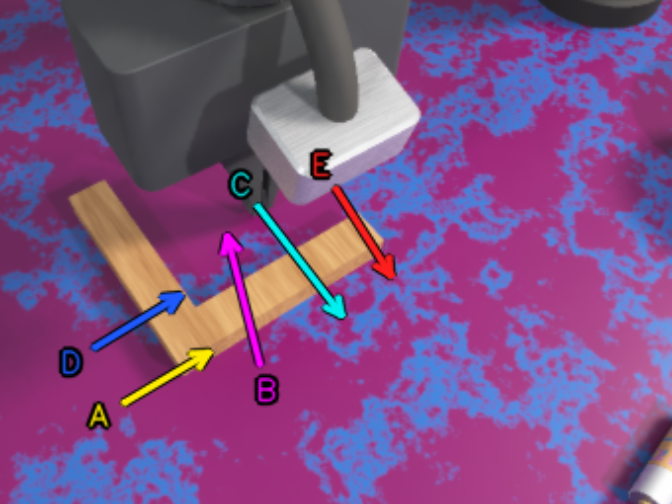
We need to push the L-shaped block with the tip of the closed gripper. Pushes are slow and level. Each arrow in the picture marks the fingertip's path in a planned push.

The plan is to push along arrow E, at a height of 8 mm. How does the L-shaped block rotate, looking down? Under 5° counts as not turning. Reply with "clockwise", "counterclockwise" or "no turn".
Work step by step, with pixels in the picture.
The push goes from (335, 188) to (390, 275).
In the picture, it goes mostly down.
The center of mass is at (211, 275).
The push's line passes right of the center of mass.
Pushing down, right of the center of mass, turns it clockwise.
Answer: clockwise
